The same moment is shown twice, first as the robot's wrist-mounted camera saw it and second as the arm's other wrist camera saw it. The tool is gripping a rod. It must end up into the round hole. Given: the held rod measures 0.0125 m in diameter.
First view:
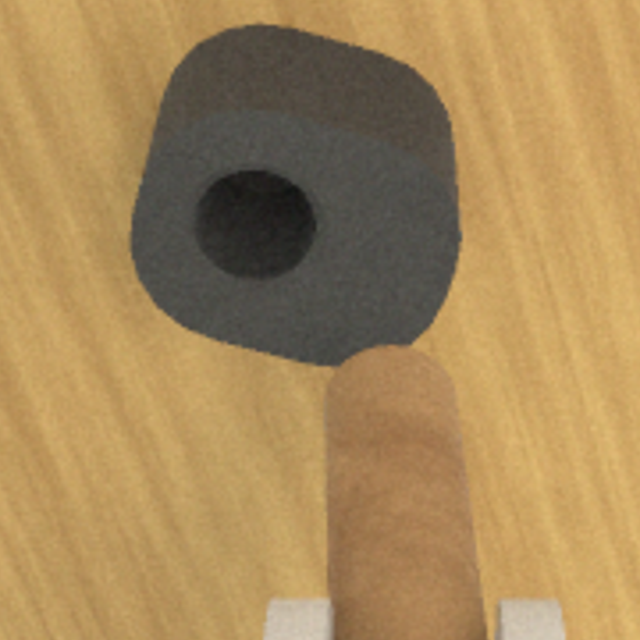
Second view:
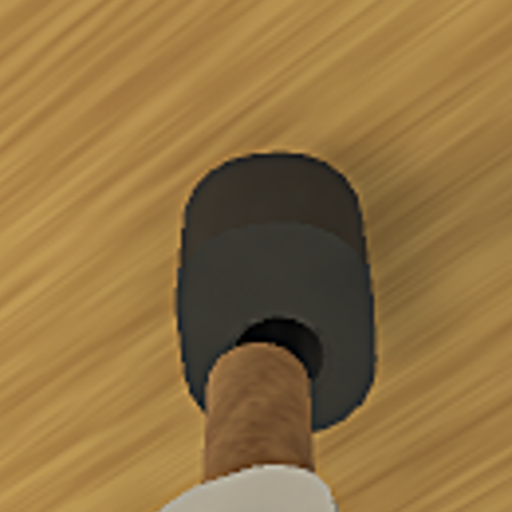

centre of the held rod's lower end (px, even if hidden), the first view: (389, 393)
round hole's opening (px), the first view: (254, 231)
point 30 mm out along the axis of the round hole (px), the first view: (236, 371)
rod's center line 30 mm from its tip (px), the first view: (404, 585)
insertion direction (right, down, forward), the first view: [0.00, -0.49, 0.87]
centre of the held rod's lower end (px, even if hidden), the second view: (258, 381)
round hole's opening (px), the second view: (278, 361)
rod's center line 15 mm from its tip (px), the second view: (258, 443)
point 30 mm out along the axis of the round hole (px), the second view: (281, 479)
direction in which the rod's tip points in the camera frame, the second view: [0.01, -0.44, 0.90]
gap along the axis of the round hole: 29.7 mm
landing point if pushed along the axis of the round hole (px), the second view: (258, 273)
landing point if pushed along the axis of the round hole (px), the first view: (388, 252)
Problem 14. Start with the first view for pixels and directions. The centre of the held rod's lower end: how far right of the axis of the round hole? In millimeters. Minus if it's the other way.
14.6
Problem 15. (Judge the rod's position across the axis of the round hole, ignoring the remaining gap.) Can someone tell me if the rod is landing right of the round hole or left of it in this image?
It's landing right of it.
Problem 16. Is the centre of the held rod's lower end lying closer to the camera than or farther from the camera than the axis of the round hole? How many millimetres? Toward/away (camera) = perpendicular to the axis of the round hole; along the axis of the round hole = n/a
farther, 1.6 mm
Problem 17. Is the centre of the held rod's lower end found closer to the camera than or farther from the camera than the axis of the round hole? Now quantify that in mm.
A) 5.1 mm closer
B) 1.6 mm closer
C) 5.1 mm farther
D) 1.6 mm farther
D
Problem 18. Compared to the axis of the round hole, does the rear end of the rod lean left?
no
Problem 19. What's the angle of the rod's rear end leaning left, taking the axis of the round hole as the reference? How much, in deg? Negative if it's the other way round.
-2
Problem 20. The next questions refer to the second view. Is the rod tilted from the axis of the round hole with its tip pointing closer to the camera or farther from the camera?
farther
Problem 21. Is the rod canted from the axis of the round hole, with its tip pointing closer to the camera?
no
